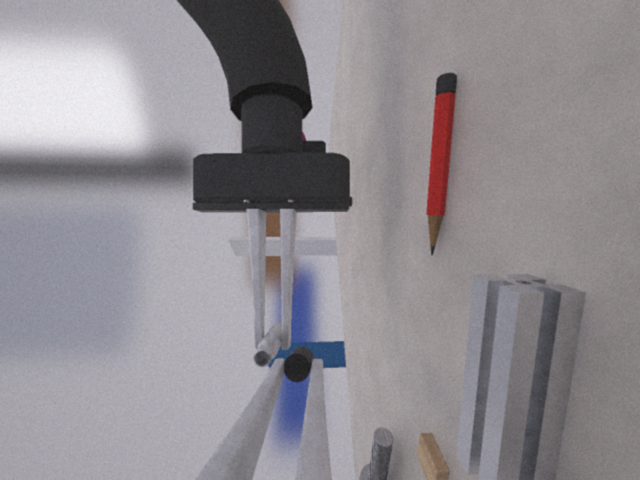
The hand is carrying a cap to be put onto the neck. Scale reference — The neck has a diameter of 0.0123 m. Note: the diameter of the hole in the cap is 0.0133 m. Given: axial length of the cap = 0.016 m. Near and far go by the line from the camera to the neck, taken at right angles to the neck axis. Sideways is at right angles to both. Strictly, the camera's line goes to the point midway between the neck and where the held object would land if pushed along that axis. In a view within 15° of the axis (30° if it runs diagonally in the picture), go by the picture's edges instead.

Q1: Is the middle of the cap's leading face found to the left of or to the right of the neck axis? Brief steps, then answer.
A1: Leading end at (302, 359), neck at (262, 358)
Gap along the axis ≈ 9.3 mm
Pushed straight on, it lands at (303, 354)
Its miss has a component of 36.5 px to the right
Scale that way ≈ 1.47 px/mm
Offset = 36.5 / 1.47 = 24.8 mm
Answer: Right
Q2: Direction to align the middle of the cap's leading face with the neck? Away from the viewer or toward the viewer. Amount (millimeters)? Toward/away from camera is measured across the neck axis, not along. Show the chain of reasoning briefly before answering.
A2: Leading end at (302, 359), neck at (262, 358)
Gap along the axis ≈ 9.3 mm
Pushed straight on, it lands at (303, 354)
Its miss has a component of 20.2 px toward the viewer
Scale that way ≈ 1.48 px/mm
Offset = 20.2 / 1.48 = 13.6 mm
Answer: Away, 13.6 mm
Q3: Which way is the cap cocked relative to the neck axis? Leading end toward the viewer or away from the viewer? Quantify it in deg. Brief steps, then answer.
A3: If it were straight, the cap would be seen about 22° from end-on
It's seen about 20° from end-on
Its rear end leans 22 - 20 = 2° toward the viewer, so its leading end points away from the viewer
Answer: Away, 2°
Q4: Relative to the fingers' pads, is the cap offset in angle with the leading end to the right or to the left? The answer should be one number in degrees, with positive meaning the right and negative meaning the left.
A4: 7
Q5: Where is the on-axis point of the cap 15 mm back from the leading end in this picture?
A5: (297, 367)
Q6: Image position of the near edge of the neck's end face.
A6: (265, 350)
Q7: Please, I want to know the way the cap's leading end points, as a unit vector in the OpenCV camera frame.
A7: [0.13, 0.12, 0.98]
